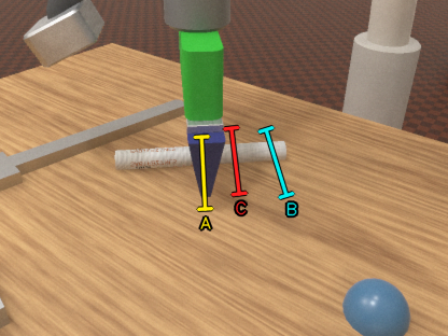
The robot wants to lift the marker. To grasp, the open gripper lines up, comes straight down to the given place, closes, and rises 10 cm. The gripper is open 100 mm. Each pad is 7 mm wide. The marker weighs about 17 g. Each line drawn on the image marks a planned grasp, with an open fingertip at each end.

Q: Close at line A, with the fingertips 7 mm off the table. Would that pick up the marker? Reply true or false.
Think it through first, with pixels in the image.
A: Open fingertips: [201, 136] and [205, 208]
Way in: clear.
The fingers overlap it by 9 mm from their tips.
Width at the pads: 15 mm
Once gripped, the pads press on it head-on.
Weight: about 17 g
Center of mass: [202, 155], 0 mm horizontally from the middle of where it's gripped
The pads can hold that.
Answer: true
